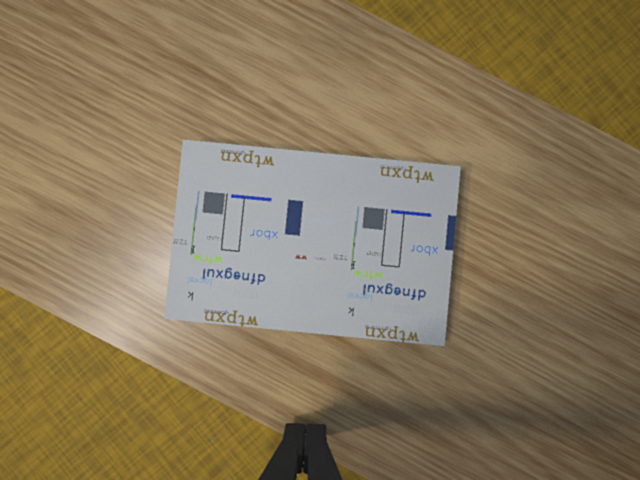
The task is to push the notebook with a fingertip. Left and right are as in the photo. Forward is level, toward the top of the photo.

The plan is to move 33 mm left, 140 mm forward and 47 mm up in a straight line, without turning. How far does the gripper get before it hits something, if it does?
All the way
